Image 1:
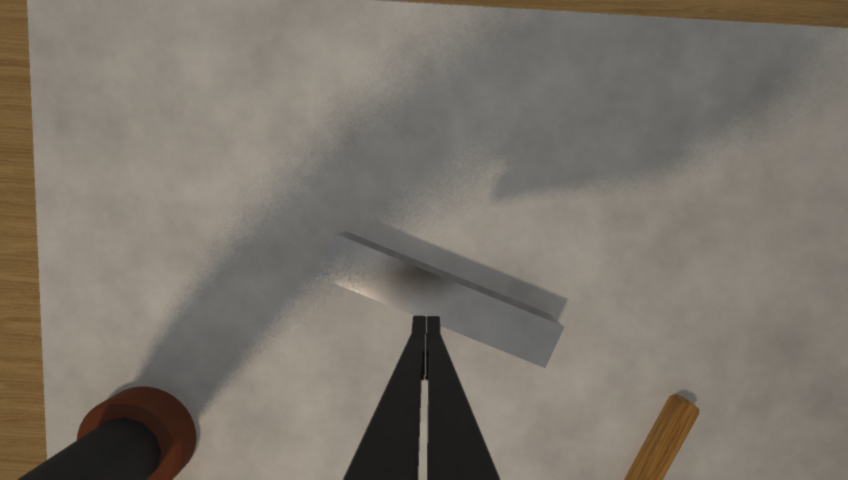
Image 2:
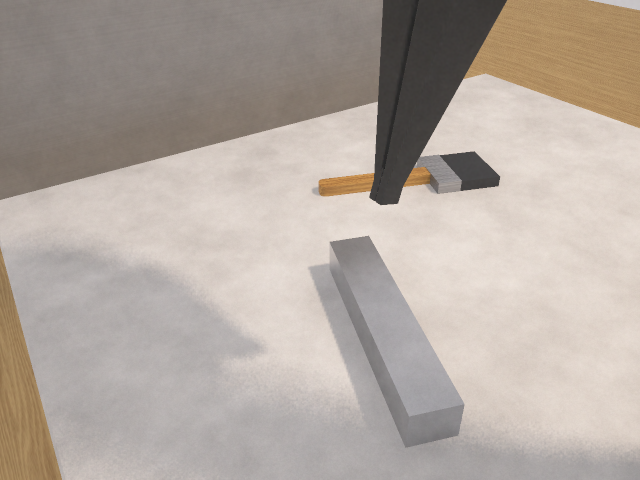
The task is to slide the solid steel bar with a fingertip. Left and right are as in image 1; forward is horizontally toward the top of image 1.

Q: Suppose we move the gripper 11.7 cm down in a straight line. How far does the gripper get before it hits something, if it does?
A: About 10.2 cm
